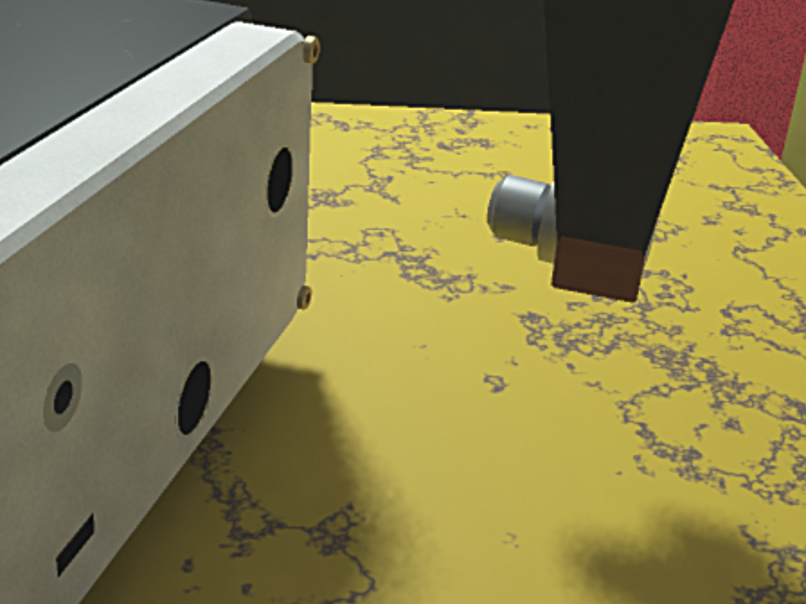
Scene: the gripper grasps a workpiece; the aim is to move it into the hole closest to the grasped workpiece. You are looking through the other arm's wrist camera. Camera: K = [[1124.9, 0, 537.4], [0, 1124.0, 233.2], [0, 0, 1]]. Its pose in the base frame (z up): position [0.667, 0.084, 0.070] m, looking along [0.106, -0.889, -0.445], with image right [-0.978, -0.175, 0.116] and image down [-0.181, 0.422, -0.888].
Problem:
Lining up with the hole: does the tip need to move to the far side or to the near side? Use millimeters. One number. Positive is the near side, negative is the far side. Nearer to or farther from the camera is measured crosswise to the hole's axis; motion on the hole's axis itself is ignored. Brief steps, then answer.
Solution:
Tip at (494, 203), hole at (280, 180)
Gap along the axis ≈ 51.7 mm
Pushed straight in, it lands at (286, 165)
Its miss has a component of 3.6 px to the far side
Scale that way ≈ 1.4 px/mm
Offset = 3.6 / 1.4 = 2.6 mm
Answer: +2.6
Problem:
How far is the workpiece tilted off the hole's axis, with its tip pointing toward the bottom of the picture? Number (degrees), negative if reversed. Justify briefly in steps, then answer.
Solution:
Tip at (494, 203)
10 mm back along its center line: (534, 213)
If it were straight, that would be at (535, 211)
The difference has a component of 2.3 px toward the bottom of the picture
At about 4.24 px/mm, that's 2.3 / 4.24 = 0.5 mm
Its tail end leans asin(0.5 / 10) = 3° that way, so its tip points toward the top of the picture
Answer: -3
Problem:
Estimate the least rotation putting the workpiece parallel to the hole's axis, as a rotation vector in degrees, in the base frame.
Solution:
[0, 1, 6]
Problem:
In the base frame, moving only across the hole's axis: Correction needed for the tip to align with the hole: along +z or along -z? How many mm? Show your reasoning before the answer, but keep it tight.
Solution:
Move toward the bottom of the picture ≈ 3.7 mm, along [0.00, 0.44, -0.90]
Move to the far side ≈ -2.6 mm, along [0.00, -0.90, -0.44]
z: 3.7 × -0.9 + -2.6 × -0.44 = -2.2 mm
Answer: 2.2 mm -z
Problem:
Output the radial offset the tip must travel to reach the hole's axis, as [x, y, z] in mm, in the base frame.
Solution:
[0.0, 3.9, -2.2]
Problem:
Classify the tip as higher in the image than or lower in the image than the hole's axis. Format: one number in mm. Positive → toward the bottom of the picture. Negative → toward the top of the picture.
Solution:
-3.7
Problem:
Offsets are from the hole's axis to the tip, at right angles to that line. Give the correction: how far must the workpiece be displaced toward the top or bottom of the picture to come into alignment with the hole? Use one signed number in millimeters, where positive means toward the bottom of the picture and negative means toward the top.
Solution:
+3.7 mm
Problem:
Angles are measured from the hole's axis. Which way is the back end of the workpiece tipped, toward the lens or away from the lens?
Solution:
Toward the lens
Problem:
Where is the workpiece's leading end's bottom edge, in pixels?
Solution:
(489, 225)
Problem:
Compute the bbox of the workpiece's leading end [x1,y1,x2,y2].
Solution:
[486, 181, 501, 225]
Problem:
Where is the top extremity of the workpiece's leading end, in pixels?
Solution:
(499, 181)
